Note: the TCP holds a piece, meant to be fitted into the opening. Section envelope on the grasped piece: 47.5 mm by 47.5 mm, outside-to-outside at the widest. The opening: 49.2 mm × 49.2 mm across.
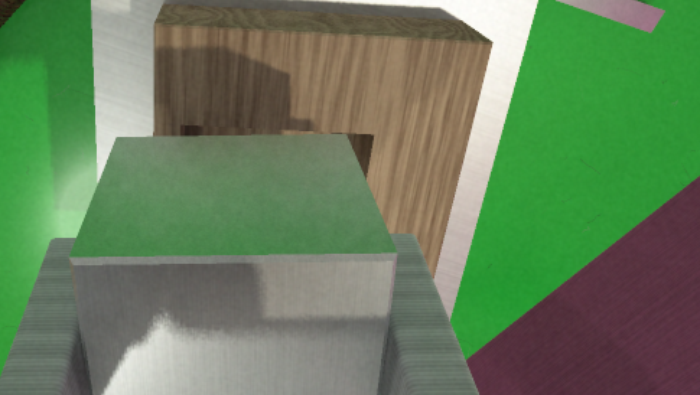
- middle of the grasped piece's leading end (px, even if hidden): [232, 227]
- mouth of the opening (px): [269, 210]
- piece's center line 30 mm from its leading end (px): [234, 337]
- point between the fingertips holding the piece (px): [233, 268]
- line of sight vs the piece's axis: 38 degrees
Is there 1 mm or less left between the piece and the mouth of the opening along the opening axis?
no
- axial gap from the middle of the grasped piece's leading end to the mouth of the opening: 21.9 mm
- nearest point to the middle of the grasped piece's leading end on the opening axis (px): [276, 267]
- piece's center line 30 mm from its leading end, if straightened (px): [234, 337]
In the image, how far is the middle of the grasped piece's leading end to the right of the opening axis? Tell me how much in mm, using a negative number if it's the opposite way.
-9.3
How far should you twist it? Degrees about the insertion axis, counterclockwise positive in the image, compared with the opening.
-4
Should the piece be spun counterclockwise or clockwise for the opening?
Clockwise
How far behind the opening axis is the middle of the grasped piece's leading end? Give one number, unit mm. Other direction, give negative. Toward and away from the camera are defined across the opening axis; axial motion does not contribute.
-12.1
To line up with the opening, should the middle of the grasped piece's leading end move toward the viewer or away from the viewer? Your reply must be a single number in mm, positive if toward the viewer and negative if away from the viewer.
-12.1
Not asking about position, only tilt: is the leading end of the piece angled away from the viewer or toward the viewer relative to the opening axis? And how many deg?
0 degrees
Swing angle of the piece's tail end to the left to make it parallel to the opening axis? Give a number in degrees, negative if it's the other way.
0
